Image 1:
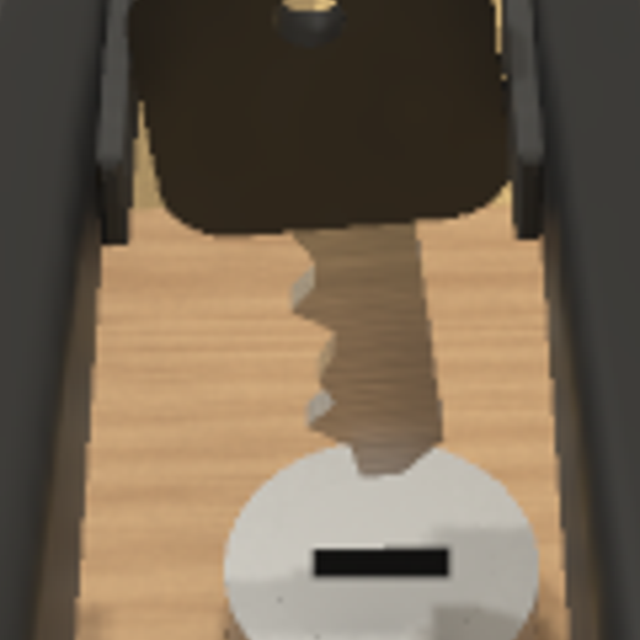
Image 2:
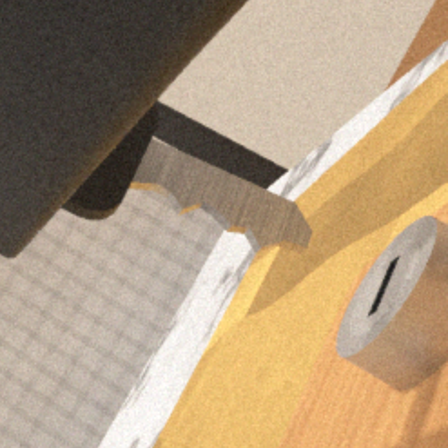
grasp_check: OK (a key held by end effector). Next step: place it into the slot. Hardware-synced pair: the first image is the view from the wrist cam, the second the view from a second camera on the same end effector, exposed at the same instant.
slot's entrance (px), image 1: [381, 563]
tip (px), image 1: [381, 463]
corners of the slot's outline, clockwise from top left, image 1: [312, 549], [450, 547], [451, 578], [312, 580]
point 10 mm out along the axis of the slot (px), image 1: [380, 463]
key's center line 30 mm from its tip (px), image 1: [327, 121]
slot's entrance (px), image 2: [384, 286]
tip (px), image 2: [306, 242]
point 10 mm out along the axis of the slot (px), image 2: [307, 243]
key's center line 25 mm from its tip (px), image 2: [123, 158]
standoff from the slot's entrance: 10.1 mm
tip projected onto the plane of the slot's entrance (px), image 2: [384, 285]
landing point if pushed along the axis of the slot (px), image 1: [382, 565]

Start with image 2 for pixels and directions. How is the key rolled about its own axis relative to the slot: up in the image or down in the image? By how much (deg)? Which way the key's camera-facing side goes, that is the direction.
0°

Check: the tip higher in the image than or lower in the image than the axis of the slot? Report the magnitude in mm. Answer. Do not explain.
higher, 0.1 mm

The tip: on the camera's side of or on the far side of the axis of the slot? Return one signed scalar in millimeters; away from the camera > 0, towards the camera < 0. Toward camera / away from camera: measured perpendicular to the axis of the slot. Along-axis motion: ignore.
-0.1

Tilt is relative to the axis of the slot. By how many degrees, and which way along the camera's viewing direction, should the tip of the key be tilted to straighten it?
3° toward the camera

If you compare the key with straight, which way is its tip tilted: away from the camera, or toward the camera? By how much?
Away from the camera, 3 degrees
